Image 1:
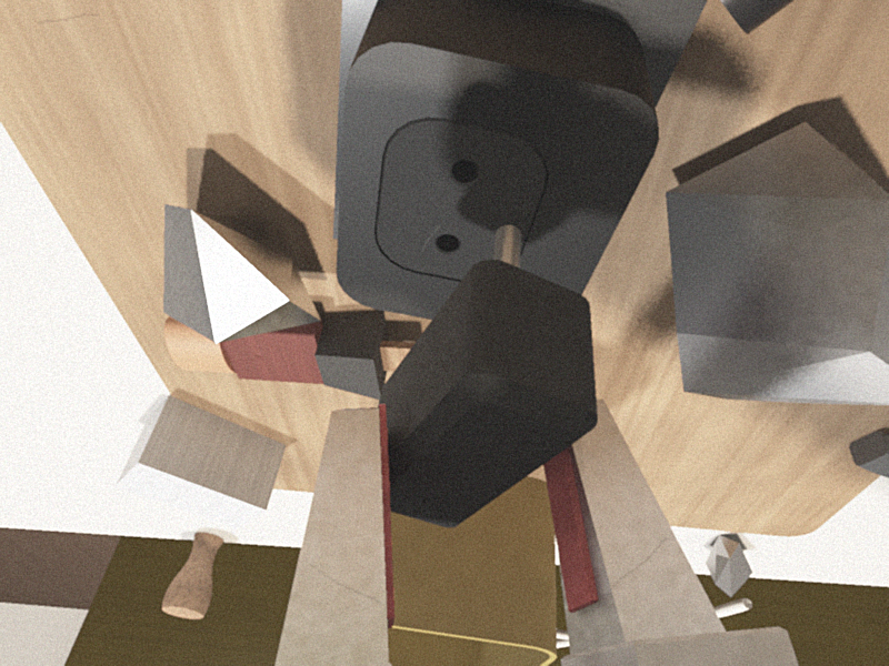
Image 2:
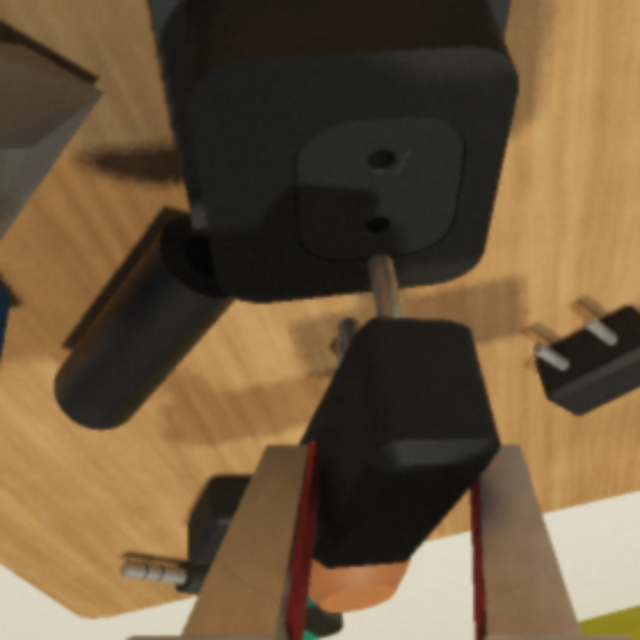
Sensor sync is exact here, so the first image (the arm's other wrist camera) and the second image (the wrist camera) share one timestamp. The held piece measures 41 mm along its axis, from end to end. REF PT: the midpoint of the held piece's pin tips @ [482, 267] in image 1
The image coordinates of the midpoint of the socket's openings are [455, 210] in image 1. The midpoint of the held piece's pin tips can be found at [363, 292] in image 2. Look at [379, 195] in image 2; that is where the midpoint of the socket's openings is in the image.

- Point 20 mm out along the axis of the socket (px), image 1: [446, 280]
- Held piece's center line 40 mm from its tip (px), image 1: [464, 467]
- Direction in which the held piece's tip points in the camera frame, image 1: [0.10, -0.77, 0.63]
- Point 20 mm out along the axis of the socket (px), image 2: [396, 278]
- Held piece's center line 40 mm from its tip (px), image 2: [400, 511]
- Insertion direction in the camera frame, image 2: [-0.20, -0.73, 0.66]
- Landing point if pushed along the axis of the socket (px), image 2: [349, 212]
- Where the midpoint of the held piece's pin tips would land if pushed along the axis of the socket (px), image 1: [488, 200]
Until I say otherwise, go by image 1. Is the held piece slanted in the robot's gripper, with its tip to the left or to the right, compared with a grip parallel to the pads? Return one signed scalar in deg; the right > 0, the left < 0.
11
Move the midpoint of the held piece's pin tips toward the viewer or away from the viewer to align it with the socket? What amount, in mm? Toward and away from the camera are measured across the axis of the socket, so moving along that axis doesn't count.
Away, 3 mm
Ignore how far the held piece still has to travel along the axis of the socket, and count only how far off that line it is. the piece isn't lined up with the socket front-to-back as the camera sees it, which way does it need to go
back, away from the camera
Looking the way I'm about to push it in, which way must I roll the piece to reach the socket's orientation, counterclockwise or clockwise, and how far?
Counterclockwise, 16°.
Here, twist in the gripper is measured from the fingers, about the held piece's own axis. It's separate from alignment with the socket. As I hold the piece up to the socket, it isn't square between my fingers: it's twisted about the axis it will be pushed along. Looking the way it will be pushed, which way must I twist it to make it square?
Counterclockwise
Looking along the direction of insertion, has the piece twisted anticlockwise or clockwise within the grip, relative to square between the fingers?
clockwise
